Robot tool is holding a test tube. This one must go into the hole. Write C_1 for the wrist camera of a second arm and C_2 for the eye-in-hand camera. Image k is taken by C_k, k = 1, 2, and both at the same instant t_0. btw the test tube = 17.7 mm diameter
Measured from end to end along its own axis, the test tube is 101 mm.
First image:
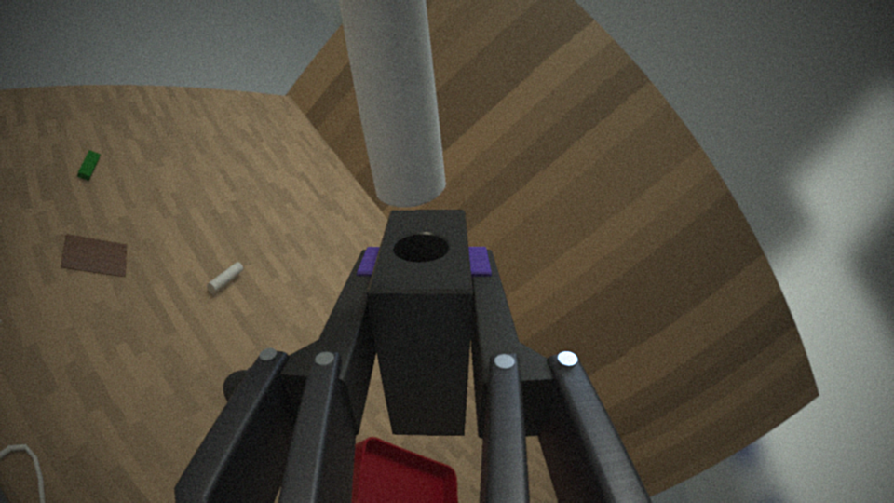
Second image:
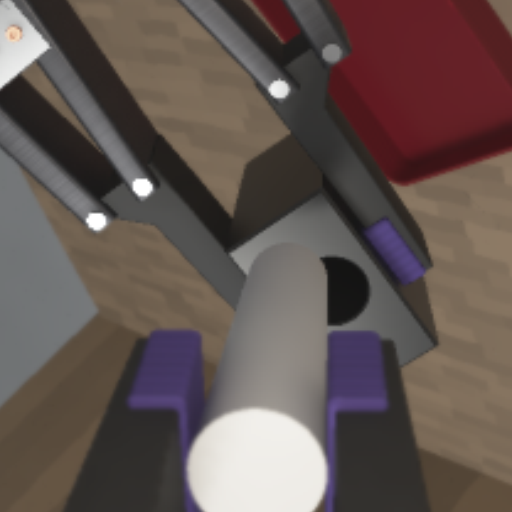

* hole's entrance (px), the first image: (420, 246)
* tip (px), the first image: (411, 190)
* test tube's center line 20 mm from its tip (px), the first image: (399, 116)
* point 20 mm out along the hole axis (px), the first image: (418, 189)
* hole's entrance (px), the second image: (331, 291)
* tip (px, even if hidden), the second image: (287, 280)
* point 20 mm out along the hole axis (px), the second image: (332, 326)
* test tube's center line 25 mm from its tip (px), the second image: (282, 311)
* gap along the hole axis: 27.2 mm
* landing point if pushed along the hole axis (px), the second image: (291, 236)
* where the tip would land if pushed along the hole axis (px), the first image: (415, 278)

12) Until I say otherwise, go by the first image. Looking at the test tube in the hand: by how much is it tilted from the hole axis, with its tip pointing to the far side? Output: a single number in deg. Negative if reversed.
7

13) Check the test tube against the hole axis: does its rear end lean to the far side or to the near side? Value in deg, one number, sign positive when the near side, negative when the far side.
7

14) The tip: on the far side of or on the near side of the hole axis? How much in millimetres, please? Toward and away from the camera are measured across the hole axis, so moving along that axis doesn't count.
17.9 mm to the near side

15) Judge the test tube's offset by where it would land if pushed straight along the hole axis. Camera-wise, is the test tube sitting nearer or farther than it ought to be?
nearer

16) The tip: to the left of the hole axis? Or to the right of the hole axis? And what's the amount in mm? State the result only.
2.1 mm left

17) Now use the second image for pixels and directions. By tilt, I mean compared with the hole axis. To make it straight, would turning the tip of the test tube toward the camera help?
Yes

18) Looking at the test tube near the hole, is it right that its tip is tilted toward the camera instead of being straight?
No

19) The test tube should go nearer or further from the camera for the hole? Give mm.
Further, 14.7 mm.
